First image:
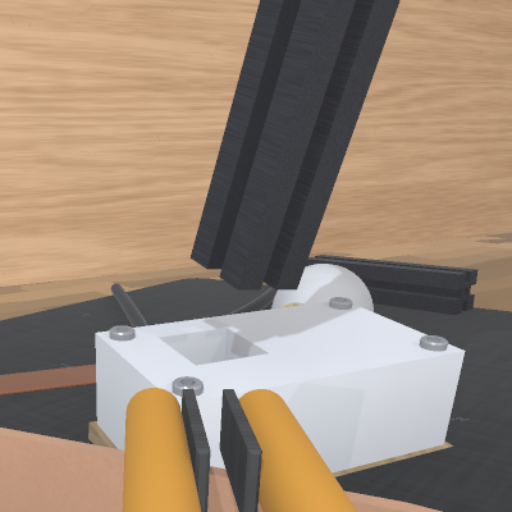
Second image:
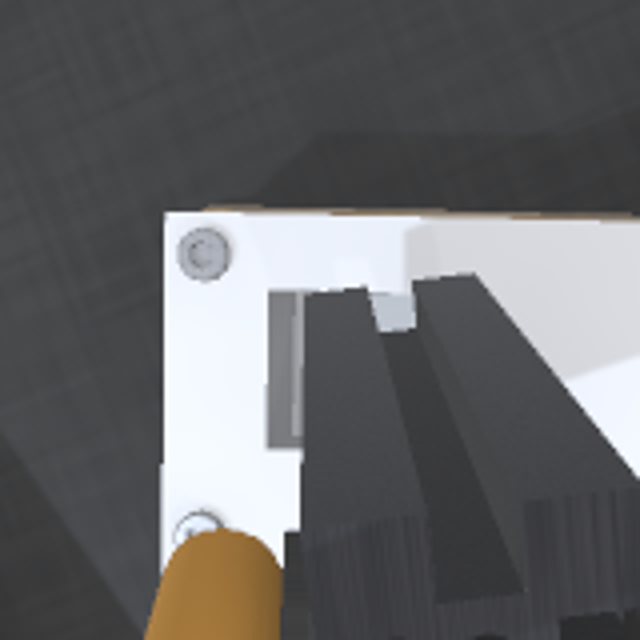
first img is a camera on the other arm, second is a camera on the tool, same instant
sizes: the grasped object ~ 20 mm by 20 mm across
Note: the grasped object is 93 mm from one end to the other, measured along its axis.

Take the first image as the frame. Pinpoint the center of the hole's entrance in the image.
(212, 345)
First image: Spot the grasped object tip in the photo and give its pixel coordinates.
(243, 273)
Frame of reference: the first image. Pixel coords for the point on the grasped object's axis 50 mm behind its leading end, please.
(310, 60)
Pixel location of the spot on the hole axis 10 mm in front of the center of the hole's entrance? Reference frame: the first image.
(214, 308)
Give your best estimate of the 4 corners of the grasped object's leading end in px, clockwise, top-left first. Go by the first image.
(190, 258), (248, 260), (297, 289), (237, 289)
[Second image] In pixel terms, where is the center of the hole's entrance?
(345, 372)
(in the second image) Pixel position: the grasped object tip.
(398, 367)
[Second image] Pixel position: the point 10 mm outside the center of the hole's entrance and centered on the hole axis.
(334, 376)
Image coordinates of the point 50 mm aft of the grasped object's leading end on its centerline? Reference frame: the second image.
(432, 478)
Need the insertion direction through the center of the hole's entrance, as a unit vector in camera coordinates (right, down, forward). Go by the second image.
[0.14, -0.16, 0.98]
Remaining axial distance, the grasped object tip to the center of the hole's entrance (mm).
17.5 mm
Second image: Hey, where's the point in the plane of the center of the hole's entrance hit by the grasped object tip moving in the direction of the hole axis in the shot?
(413, 361)
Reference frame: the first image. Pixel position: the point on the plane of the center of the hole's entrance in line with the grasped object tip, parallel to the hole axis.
(238, 338)
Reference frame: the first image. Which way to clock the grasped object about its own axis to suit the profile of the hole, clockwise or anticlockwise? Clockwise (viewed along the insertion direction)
clockwise
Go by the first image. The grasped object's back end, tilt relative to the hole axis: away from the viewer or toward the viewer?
toward
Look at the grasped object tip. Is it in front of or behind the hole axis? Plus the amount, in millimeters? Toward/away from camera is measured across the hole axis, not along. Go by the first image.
behind, 6.1 mm
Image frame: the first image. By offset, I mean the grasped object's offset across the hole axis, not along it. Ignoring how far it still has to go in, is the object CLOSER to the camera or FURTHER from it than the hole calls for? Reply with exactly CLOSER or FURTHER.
FURTHER
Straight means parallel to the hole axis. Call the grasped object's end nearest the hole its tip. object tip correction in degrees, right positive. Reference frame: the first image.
13
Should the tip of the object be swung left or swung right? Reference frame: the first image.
It should be swung right.
